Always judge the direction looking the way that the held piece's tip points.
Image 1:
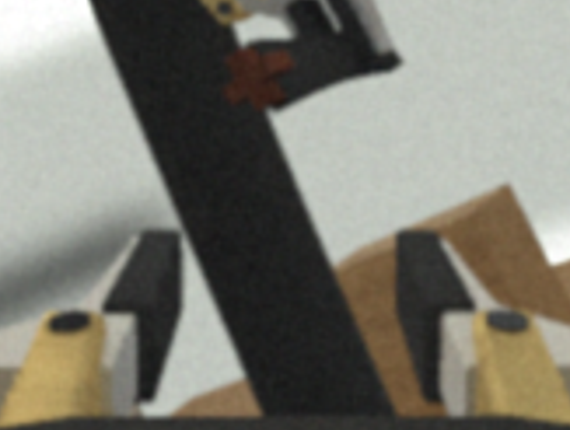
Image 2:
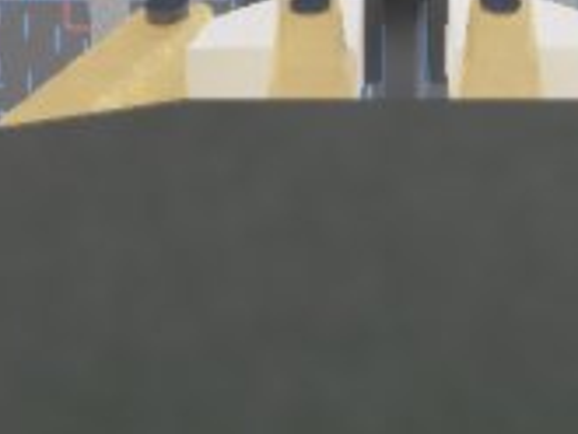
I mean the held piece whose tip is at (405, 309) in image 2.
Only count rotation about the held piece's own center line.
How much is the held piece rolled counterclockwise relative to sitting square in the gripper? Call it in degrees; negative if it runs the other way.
-7

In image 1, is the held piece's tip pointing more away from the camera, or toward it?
Toward
